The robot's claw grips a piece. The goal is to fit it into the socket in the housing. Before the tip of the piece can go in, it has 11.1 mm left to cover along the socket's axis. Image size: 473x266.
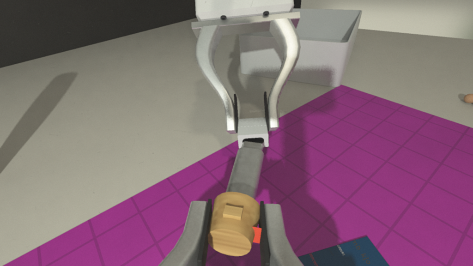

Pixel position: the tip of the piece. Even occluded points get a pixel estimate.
(252, 144)
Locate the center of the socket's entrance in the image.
(253, 141)
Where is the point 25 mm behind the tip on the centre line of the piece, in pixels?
(247, 168)
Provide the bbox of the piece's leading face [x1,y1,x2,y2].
[243, 141, 262, 147]
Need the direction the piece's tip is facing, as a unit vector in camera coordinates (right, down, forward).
[0.19, -0.51, 0.84]
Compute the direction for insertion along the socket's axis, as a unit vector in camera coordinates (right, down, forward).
[0.01, -0.54, 0.84]
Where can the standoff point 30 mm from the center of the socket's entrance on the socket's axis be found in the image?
(255, 168)
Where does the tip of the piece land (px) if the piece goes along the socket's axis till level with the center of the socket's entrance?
(252, 135)
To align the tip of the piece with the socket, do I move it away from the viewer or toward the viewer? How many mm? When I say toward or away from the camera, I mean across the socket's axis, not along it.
5.0 mm away
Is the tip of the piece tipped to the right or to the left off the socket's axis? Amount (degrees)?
10 deg right
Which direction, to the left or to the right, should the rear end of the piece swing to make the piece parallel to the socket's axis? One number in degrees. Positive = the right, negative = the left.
+10
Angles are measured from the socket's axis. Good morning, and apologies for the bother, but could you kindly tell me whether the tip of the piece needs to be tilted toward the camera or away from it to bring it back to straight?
Toward
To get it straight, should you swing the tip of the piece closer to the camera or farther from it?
closer
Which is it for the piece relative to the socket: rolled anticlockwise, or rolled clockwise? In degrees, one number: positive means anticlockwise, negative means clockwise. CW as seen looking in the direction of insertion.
-7
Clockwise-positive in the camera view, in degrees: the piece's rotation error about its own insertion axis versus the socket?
7°
